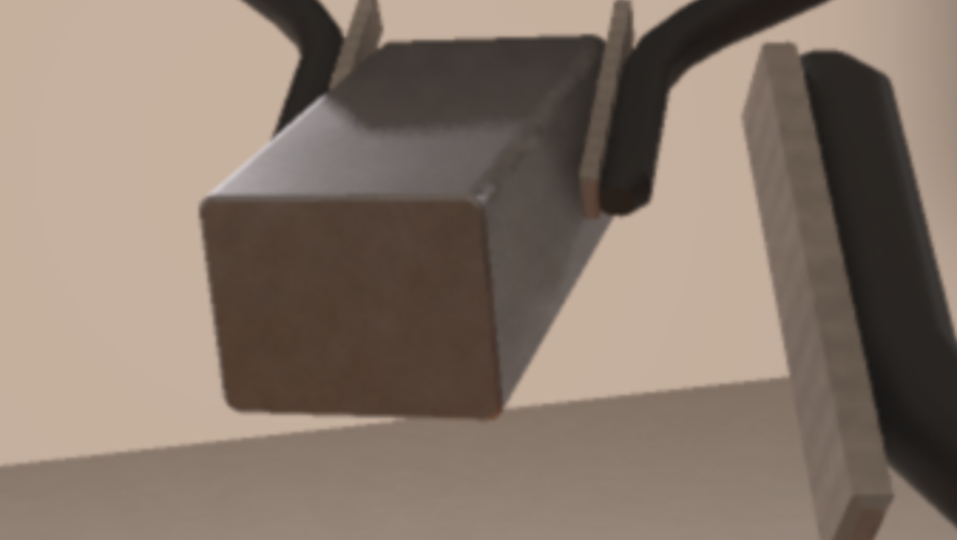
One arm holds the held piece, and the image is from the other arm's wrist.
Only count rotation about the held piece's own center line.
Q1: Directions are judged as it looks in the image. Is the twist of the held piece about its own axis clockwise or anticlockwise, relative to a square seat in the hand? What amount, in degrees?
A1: 5° anticlockwise
